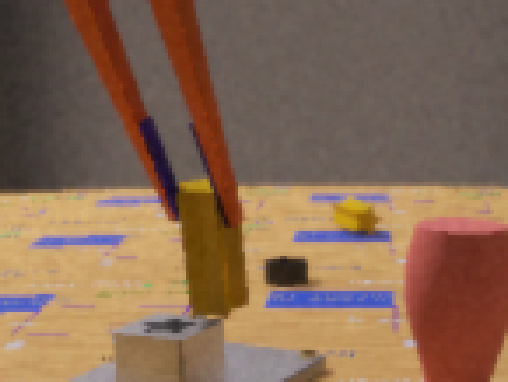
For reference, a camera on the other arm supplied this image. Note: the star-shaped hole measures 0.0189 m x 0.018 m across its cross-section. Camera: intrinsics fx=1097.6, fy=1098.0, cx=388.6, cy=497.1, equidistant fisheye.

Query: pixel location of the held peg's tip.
(217, 308)
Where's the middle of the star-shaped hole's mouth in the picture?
(168, 326)
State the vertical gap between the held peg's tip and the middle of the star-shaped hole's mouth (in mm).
3.8 mm
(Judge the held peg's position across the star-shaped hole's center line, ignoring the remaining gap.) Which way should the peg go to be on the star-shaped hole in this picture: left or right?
left
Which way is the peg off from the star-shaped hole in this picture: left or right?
right
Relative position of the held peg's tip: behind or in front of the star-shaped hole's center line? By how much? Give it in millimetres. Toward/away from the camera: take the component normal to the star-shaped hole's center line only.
Unclear from this view: probably between 8.0 mm in front and 10.0 mm behind. A closer look or another angle would help.
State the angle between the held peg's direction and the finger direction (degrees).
17°
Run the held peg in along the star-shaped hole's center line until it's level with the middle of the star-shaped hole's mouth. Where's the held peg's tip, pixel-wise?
(218, 320)
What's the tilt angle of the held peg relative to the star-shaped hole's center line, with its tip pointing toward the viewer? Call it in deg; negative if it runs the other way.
-9
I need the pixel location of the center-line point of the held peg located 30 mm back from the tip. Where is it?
(207, 214)
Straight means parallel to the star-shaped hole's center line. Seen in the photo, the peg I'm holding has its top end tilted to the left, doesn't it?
Yes
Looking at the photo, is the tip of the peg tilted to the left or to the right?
To the right.
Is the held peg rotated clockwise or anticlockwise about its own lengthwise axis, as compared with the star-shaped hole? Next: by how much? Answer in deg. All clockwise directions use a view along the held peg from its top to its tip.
Clockwise, 5°
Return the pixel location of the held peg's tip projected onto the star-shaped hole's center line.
(167, 313)
